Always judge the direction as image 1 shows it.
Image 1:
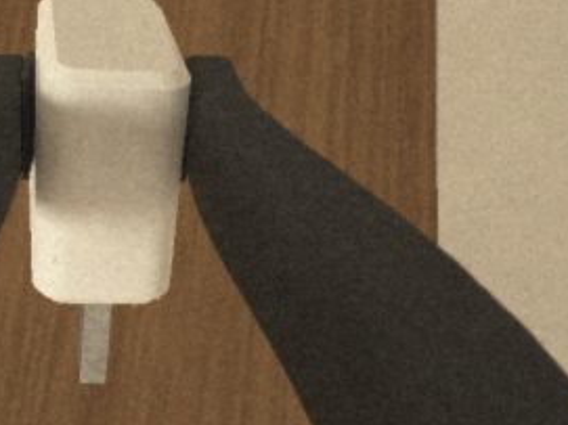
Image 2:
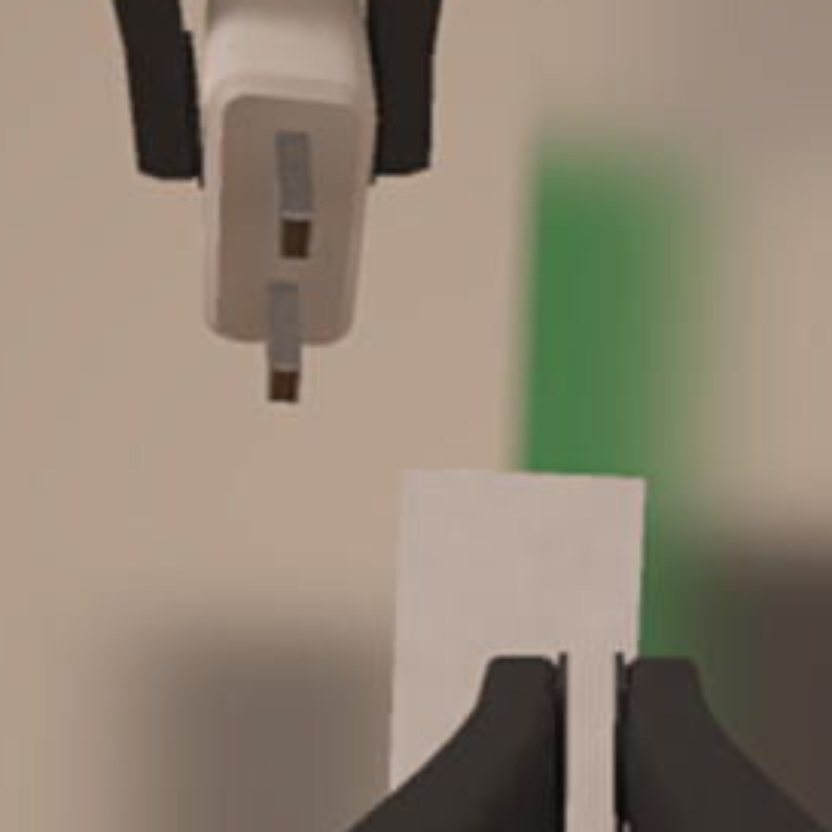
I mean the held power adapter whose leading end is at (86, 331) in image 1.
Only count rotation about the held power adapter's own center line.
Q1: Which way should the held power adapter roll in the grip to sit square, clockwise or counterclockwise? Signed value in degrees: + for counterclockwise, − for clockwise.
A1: -5
